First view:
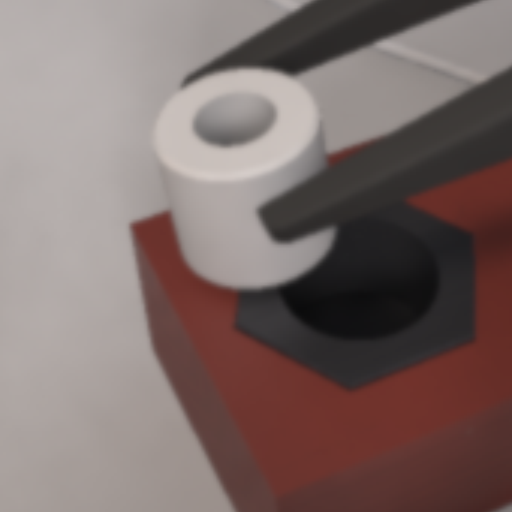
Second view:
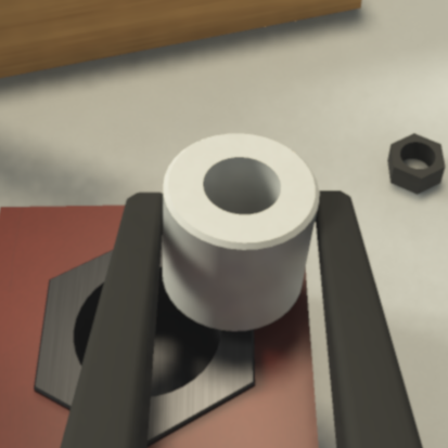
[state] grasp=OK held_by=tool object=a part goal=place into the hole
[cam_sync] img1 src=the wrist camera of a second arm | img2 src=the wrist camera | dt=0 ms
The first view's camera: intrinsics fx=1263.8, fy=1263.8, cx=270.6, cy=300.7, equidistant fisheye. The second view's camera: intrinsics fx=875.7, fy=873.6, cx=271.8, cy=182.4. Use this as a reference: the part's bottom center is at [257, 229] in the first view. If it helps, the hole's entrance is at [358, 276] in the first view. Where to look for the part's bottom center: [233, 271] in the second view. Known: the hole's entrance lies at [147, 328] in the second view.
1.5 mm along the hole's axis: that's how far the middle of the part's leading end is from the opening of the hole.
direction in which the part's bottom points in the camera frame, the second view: [-0.10, 0.67, 0.73]
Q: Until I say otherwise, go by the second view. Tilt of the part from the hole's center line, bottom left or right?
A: left
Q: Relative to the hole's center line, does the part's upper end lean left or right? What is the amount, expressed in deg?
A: 5° right
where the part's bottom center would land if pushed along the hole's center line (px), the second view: [233, 275]
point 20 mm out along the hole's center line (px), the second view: [136, 266]
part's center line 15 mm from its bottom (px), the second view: [238, 218]
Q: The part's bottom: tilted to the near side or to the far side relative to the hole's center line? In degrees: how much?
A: 4° to the near side
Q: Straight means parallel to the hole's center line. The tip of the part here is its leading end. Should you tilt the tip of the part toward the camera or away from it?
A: away
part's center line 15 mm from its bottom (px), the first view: [243, 160]
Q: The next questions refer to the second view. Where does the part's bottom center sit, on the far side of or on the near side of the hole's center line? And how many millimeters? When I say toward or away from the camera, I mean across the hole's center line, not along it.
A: 8.9 mm to the far side
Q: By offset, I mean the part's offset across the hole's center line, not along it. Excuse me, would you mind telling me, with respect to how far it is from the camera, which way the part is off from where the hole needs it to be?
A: Too far from the camera
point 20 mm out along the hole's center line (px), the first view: [359, 186]
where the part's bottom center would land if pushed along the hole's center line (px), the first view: [258, 235]
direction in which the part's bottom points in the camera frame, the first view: [0.14, 0.66, 0.74]
